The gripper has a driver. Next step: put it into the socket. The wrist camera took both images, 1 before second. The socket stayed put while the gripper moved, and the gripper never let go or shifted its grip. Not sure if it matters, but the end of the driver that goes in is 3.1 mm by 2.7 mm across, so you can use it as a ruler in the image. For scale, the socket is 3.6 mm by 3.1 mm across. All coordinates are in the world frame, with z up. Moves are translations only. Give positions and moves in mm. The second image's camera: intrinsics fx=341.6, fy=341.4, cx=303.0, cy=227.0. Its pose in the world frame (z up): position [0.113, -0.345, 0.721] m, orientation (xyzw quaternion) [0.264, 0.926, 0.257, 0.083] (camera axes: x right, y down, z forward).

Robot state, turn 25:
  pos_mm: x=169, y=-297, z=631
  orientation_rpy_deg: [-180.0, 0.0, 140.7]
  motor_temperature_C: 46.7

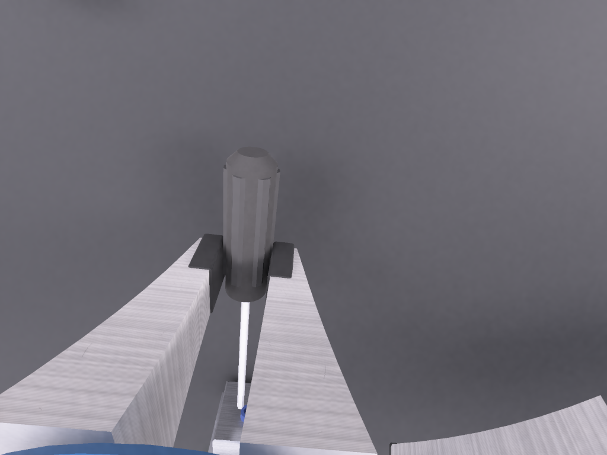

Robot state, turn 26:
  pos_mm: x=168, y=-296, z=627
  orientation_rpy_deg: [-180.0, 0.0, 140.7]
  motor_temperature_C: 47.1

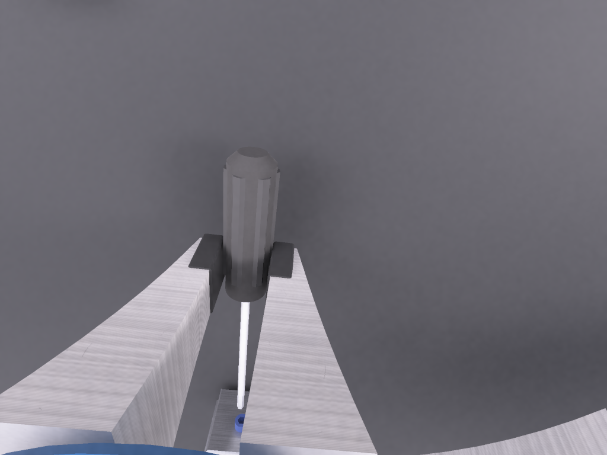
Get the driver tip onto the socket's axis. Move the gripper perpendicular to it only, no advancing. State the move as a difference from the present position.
x=-1, y=1, z=3
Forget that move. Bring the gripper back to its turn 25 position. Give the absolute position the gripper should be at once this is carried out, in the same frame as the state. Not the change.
x=169, y=-297, z=631
